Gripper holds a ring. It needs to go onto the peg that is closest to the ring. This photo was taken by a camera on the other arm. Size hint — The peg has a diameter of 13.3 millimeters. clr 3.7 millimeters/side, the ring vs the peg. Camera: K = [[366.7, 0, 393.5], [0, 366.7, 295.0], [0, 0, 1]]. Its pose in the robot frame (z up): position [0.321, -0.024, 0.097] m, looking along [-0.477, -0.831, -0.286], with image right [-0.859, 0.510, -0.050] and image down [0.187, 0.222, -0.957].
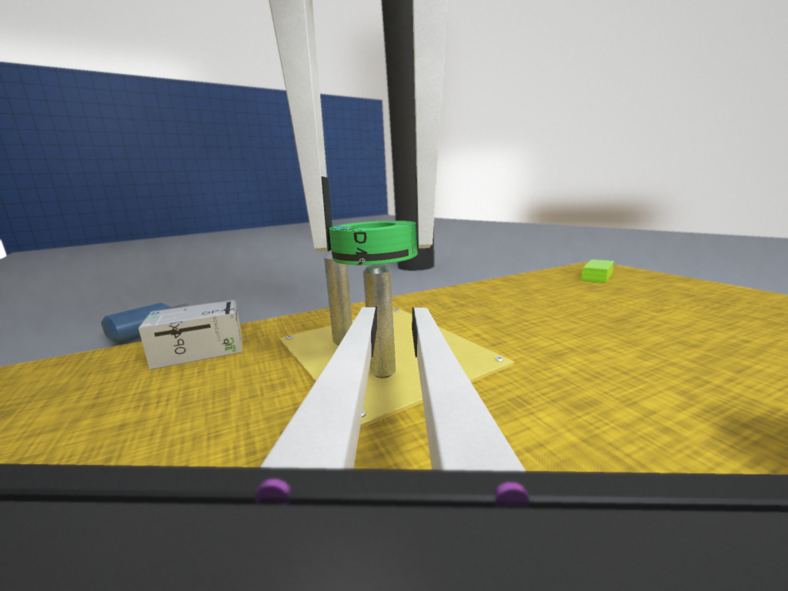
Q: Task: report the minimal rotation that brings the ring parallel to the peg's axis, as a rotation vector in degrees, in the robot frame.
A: [0, 0, 0]
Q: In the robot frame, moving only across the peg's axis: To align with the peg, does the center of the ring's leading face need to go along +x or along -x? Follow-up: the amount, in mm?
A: -x, 3 mm
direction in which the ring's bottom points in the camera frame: [0.06, 0.96, 0.29]
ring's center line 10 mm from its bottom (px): (373, 234)
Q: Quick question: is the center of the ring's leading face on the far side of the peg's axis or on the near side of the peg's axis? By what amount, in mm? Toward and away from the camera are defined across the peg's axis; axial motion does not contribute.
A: Can't tell exactly from this view: somewhere between 9 mm to the near side and 2 mm to the far side. A closer look or another angle would help.
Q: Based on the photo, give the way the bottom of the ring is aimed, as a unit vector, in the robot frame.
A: [-0.01, 0.00, -1.00]
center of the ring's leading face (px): (375, 256)
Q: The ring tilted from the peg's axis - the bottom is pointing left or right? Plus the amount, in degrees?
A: 0°
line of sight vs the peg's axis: 78°
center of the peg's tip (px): (376, 266)
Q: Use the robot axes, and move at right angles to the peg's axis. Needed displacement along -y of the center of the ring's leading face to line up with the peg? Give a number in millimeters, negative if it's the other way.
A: 5
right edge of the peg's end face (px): (386, 265)
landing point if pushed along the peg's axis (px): (375, 269)
